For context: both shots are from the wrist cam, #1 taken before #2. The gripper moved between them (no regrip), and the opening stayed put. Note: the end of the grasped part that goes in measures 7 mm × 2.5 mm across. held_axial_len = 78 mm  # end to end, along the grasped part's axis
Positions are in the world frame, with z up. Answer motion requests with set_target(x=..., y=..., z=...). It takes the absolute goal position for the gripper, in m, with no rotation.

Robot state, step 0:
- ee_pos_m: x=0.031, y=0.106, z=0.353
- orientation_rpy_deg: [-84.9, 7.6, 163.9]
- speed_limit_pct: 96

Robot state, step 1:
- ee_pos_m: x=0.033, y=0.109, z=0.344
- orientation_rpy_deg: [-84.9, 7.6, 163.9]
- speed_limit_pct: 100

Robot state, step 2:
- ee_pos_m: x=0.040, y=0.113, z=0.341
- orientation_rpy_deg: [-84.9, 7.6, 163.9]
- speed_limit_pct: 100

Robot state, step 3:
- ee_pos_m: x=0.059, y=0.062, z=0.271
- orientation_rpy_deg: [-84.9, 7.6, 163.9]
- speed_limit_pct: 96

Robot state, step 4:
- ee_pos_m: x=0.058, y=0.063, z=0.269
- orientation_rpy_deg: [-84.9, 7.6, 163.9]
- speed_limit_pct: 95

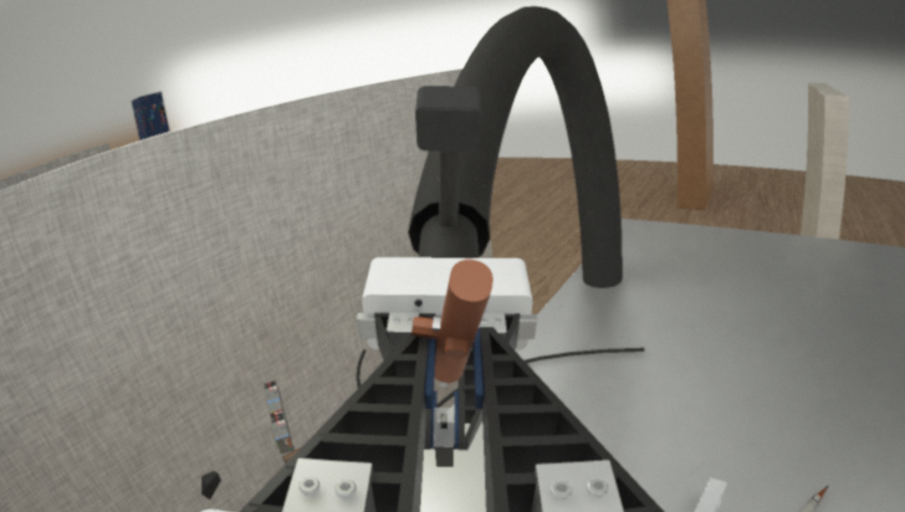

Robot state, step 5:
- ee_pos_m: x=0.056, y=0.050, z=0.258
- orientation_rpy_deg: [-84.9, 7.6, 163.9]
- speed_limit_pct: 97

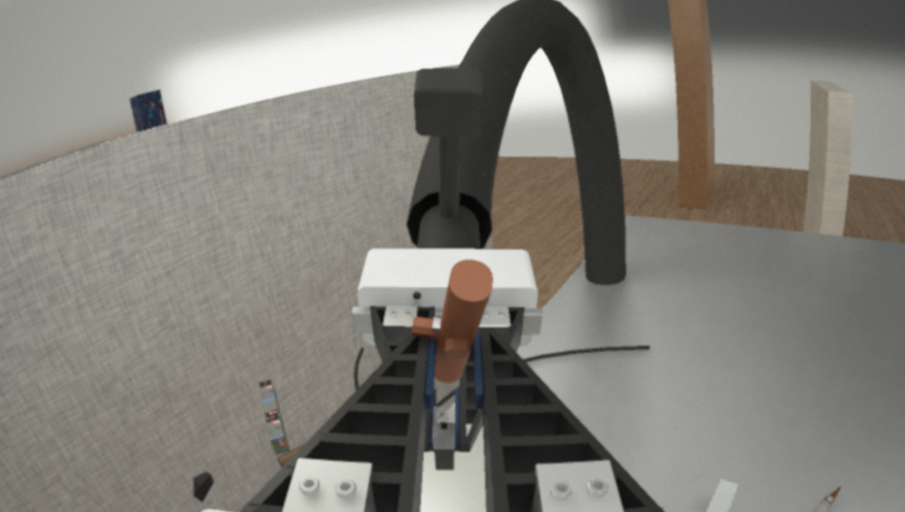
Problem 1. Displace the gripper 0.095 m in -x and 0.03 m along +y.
set_target(x=-0.039, y=0.080, z=0.258)
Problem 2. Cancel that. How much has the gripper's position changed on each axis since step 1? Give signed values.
x=0.023, y=-0.059, z=-0.086
